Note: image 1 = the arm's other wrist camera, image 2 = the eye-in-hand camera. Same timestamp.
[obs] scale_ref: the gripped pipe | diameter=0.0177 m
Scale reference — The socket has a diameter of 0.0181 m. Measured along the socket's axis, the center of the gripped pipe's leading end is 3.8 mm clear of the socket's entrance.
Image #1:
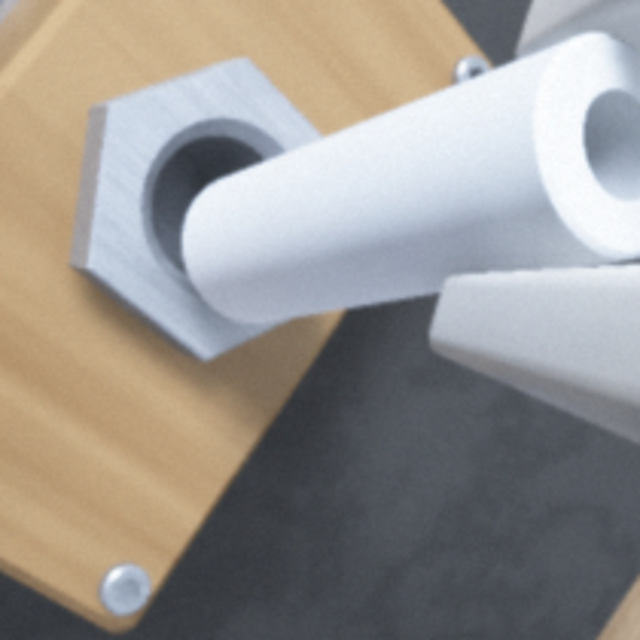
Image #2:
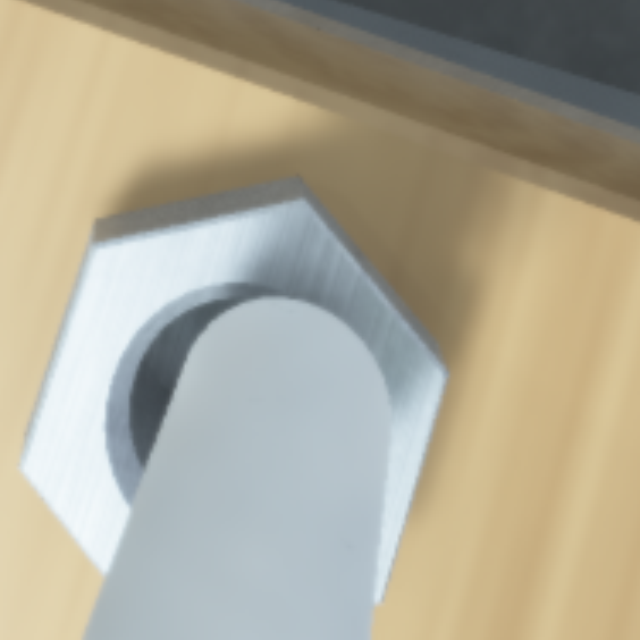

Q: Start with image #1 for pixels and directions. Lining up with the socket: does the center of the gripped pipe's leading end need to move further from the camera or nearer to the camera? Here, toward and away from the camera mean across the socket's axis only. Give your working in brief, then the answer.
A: Image #1: tip at [250, 249], socket at [227, 210]
Image #2: tip at [284, 411], socket at [235, 423]
Let g be the gap along the axis, d the offset away from image #1's camera, and s the offset downward in image #1
s ≈ 4.4 mm
In image #1 it looks 2.8 mm out along the axis: 0.45 g + 0.89 d - 0.03 s = 2.8
In image #2 it looks -0.5 mm out along the axis: 0.41 g - 0.9 d - 0.18 s = -0.5
Solving: g = 3.8 mm, d = 1.4 mm
=> Nearer
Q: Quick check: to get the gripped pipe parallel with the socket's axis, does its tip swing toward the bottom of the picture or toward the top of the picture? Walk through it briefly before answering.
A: Tip at [250, 249]
50 mm back along its center line: [547, 166]
If it were straight, that would be at [536, 281]
The difference has a component of 115.8 px toward the top of the picture
At about 12.08 px/mm, that's 115.8 / 12.08 = 9.6 mm
Its back end leans asin(9.6 / 50) = 11° that way, so its tip points toward the bottom of the picture
=> Up
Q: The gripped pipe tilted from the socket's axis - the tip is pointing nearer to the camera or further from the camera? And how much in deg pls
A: Nearer, 1 degree
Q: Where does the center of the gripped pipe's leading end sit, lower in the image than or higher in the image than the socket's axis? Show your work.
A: Tip at [250, 249], socket at [227, 210]
Gap along the axis ≈ 3.8 mm
Pushed straight in, it lands at [235, 248]
Its miss has a component of 36.5 px toward the bottom of the picture
Scale that way ≈ 8.25 px/mm
Offset = 36.5 / 8.25 = 4.4 mm
=> Lower
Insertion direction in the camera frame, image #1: [-0.60, -0.14, 0.79]
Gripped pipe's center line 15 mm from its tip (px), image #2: [259, 516]
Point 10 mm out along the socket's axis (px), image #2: [240, 485]
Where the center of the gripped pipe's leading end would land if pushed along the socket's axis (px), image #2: [280, 390]
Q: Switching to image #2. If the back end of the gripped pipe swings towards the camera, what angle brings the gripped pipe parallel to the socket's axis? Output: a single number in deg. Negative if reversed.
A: 1
